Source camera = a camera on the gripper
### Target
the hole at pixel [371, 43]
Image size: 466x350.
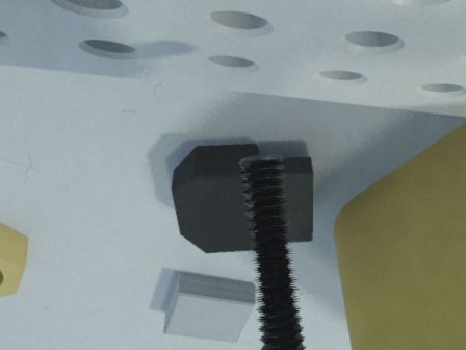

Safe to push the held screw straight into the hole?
No. Swing the held screw's back end 10 degrees left, pivoting on its leading end. Shift the held screw 14.1 mm right. Then slide it straight in.
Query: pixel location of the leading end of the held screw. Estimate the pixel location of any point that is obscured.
(261, 158)
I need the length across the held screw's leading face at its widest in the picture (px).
43
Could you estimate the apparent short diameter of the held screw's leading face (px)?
7
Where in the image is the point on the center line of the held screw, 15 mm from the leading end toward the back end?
(274, 271)
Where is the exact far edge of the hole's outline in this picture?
(368, 52)
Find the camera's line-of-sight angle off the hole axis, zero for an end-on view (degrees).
70
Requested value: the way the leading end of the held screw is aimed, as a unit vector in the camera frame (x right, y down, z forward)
[-0.13, -0.99, 0.10]
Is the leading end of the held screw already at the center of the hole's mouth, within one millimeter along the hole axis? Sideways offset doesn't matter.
No
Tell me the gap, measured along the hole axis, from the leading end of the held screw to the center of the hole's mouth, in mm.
17.1
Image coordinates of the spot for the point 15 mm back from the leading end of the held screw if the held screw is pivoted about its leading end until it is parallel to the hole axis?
(253, 271)
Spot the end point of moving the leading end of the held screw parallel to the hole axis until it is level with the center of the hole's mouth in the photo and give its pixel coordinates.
(269, 35)
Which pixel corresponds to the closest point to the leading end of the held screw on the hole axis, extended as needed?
(365, 165)
